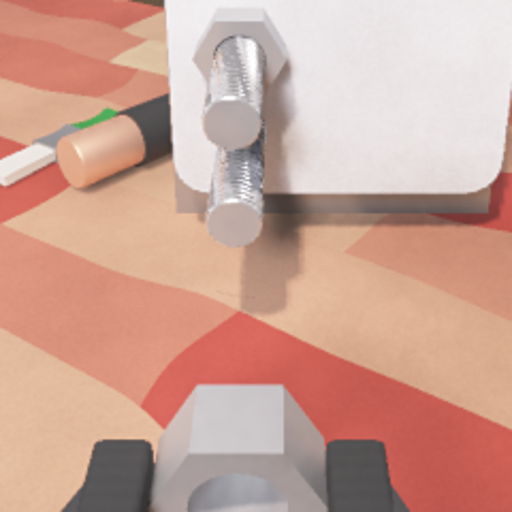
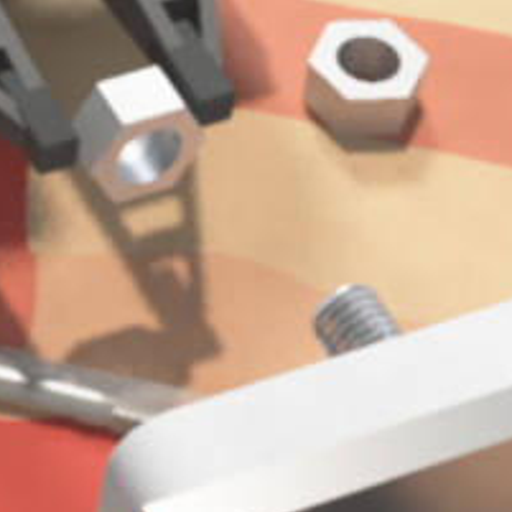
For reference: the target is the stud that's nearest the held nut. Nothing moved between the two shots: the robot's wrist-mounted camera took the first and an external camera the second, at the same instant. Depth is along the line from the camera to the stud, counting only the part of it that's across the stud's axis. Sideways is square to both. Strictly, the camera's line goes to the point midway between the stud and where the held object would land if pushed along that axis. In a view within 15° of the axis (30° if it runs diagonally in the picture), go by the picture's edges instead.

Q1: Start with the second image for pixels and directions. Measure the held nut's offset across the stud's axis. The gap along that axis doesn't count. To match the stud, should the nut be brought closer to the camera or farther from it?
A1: Farther
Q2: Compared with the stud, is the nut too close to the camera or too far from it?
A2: Too close
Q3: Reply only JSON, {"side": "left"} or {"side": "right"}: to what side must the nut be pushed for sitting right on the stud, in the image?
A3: {"side": "right"}
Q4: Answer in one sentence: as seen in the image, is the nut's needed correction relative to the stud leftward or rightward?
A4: Its needed correction is rightward.
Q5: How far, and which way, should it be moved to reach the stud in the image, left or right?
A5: 1.8 mm right
